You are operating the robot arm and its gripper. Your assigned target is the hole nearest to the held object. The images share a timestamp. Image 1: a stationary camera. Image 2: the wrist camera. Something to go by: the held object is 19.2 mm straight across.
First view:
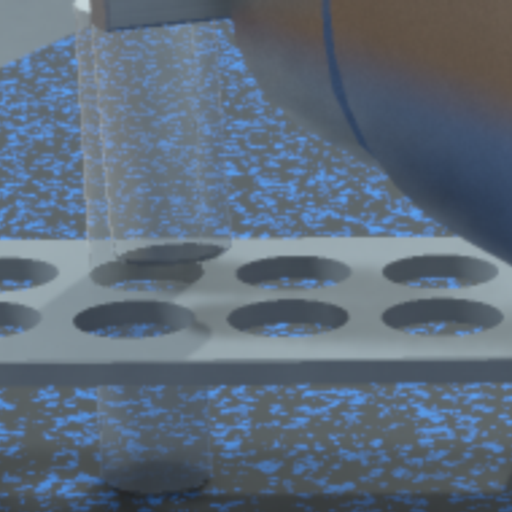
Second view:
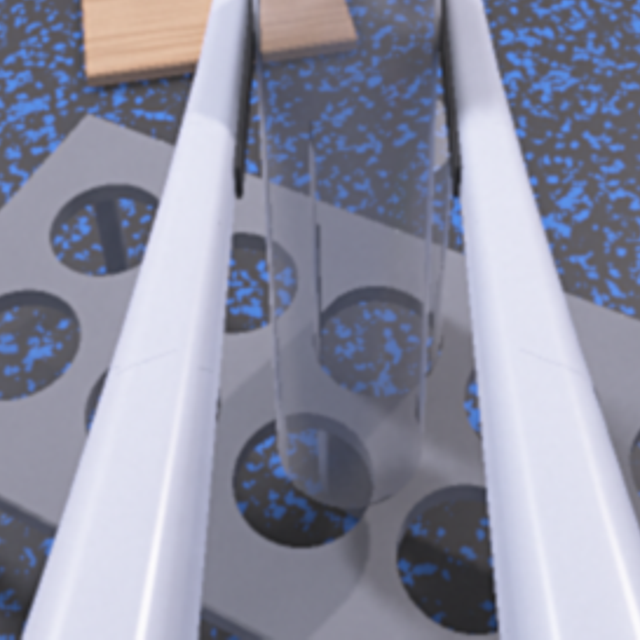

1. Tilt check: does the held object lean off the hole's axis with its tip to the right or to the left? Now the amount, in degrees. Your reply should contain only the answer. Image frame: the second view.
0°
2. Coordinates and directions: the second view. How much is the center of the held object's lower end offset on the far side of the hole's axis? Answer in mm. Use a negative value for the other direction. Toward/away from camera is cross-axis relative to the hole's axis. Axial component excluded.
-1.6
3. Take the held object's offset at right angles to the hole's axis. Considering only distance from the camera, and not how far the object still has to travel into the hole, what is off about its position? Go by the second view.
It is too close to the camera
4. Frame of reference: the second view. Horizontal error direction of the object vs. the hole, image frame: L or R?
R
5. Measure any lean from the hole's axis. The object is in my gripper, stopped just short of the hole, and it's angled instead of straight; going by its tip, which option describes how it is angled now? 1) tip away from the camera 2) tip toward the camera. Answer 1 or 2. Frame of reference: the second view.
2
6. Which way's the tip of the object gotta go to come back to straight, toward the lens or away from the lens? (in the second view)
Away
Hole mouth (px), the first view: (134, 318)
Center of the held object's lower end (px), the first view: (172, 254)
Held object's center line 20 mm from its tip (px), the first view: (162, 128)
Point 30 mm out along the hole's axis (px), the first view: (124, 134)
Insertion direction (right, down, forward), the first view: [0.01, 0.90, 0.44]
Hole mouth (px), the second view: (303, 477)
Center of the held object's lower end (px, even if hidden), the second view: (350, 446)
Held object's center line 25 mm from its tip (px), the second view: (349, 315)
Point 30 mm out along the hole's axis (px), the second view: (297, 348)
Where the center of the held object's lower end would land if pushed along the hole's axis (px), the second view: (350, 487)
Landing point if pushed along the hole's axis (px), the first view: (175, 315)
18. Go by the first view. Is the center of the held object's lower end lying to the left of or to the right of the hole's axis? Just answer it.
Right
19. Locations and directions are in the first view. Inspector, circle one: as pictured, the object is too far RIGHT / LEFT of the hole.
Right
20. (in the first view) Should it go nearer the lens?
Yes
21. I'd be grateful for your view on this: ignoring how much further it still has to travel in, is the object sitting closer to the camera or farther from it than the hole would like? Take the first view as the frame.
farther
